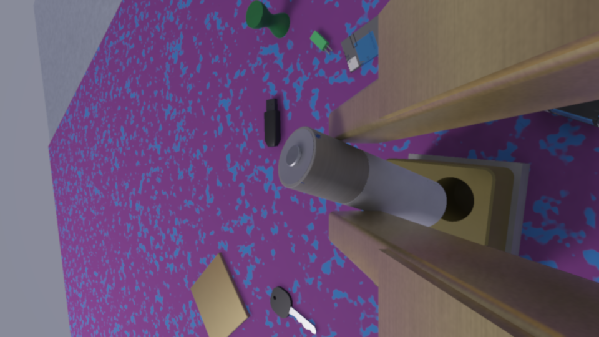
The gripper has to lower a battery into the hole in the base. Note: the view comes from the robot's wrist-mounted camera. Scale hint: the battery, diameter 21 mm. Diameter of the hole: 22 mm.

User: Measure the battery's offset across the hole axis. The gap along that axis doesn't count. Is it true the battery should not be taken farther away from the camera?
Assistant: Yes
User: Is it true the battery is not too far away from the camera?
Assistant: No
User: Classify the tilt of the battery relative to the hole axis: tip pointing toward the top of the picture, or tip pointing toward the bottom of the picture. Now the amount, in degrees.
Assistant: 19° down
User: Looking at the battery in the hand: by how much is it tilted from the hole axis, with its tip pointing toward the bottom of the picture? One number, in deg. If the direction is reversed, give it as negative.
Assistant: 19
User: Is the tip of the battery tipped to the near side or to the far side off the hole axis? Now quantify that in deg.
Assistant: 9° to the near side
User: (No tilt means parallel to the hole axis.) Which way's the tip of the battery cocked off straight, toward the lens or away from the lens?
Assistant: Toward
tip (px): (424, 203)
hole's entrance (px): (450, 199)
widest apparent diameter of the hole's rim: 47 px
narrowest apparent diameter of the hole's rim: 43 px
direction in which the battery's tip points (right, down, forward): [0.79, 0.27, 0.54]
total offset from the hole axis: 1.0 mm
